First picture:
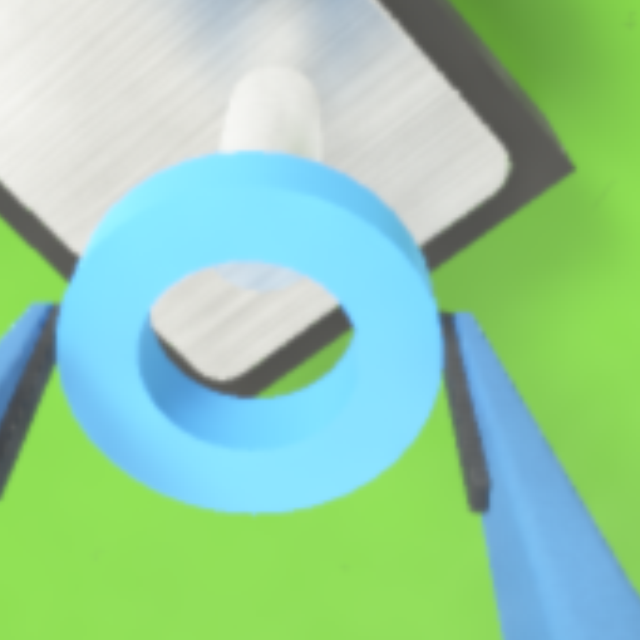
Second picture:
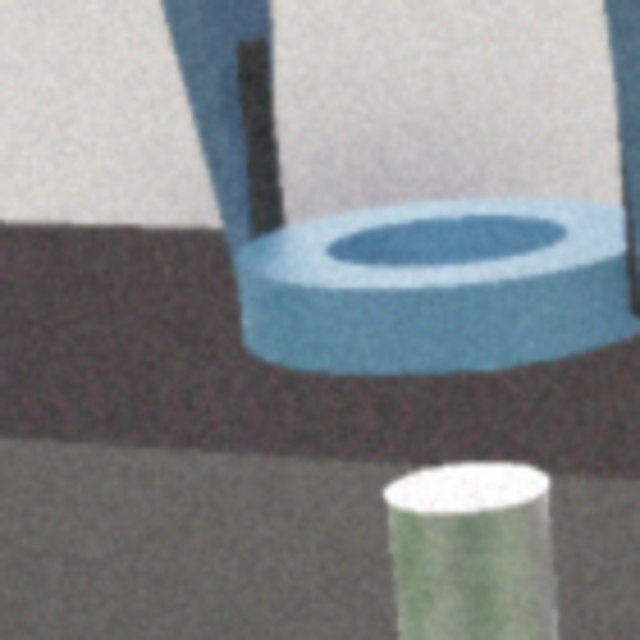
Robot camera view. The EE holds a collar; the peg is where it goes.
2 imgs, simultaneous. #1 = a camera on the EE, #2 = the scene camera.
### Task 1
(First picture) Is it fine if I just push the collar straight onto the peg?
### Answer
Yes. It's lined up and straight, so push it straight on.
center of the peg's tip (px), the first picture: (261, 238)
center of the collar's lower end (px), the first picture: (253, 313)
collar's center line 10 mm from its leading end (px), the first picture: (249, 356)
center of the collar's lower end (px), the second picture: (453, 324)
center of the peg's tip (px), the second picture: (466, 487)
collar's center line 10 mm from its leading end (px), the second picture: (447, 245)
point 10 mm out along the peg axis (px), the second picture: (460, 410)
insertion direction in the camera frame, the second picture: [0.07, 0.96, 0.28]
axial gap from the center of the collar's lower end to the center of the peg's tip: 21.0 mm
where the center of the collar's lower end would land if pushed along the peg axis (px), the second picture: (466, 487)
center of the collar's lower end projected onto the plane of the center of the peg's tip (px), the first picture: (261, 238)
